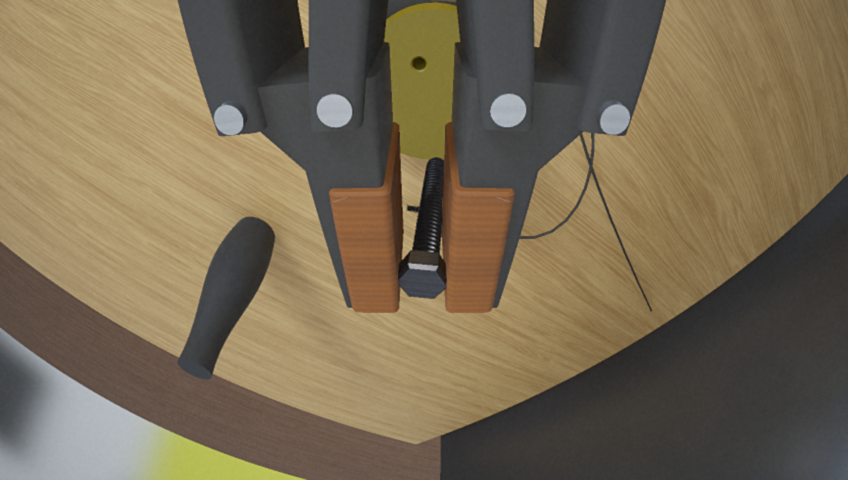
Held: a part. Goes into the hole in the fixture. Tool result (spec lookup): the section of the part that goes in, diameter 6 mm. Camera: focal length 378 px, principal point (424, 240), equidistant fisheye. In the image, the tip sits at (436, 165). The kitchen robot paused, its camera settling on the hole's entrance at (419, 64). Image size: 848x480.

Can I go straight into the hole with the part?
Not yet. Tilt the part's back end 4 degrees right, pivoting on its tip. Shift the part 8.2 mm left and 6.3 mm toward the camera. Then push it straight in.

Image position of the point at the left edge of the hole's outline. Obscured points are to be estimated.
(412, 63)

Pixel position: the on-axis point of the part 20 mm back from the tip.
(431, 208)

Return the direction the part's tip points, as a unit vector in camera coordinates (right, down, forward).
[0.09, -0.66, 0.75]

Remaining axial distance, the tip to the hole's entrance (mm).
83.5 mm

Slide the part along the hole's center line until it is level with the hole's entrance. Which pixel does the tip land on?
(435, 77)

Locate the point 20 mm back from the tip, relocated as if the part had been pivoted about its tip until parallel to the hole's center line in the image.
(436, 208)
